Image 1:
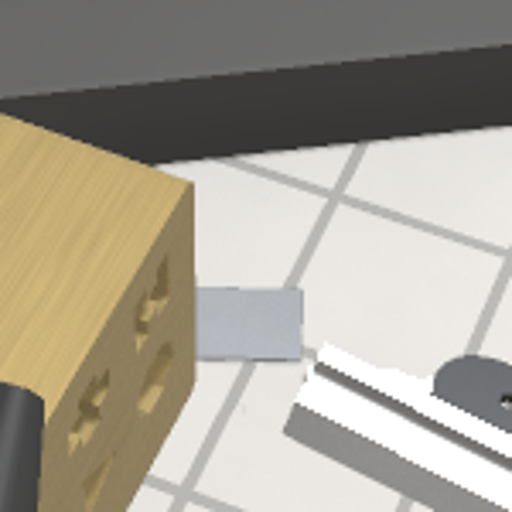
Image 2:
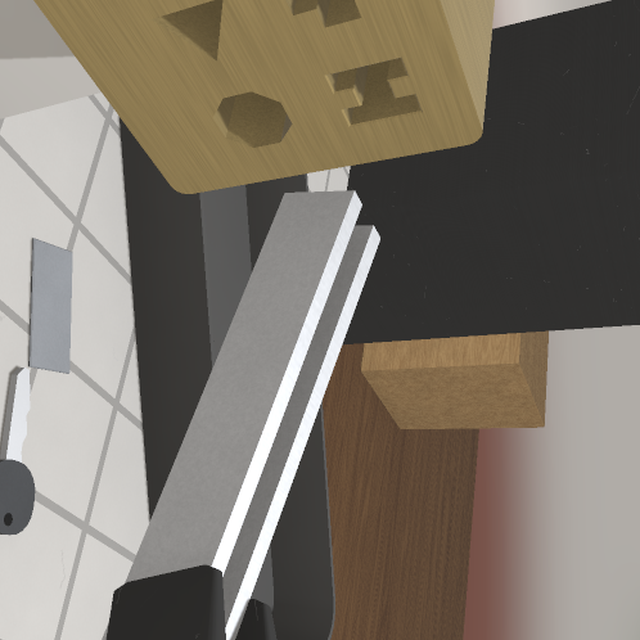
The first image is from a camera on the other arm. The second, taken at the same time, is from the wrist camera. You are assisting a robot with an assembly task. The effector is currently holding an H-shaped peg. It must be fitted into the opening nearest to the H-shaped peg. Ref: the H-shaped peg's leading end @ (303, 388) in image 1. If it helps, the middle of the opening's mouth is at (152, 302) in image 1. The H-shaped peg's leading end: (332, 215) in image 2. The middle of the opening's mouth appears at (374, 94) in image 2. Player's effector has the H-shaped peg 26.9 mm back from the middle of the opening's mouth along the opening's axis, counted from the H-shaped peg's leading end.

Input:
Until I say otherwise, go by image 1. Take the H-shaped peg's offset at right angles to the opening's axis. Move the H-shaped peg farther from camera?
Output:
Yes

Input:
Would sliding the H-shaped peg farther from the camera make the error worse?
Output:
No

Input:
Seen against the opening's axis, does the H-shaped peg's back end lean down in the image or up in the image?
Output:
down

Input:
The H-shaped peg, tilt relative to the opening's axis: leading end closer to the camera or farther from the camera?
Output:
closer

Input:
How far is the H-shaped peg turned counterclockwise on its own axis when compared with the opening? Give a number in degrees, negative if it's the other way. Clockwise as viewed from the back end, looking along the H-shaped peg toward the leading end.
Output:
1.8
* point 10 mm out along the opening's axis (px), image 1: (211, 324)
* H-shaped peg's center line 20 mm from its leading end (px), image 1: (423, 449)
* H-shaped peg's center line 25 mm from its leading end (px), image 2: (276, 362)
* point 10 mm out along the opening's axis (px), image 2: (366, 142)
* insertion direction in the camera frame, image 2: [0.23, -0.88, 0.41]
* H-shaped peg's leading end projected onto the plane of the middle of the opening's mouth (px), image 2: (356, 79)
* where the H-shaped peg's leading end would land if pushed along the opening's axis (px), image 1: (142, 327)

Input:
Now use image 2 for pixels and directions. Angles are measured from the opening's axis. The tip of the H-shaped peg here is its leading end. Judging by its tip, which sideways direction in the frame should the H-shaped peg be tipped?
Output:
Left
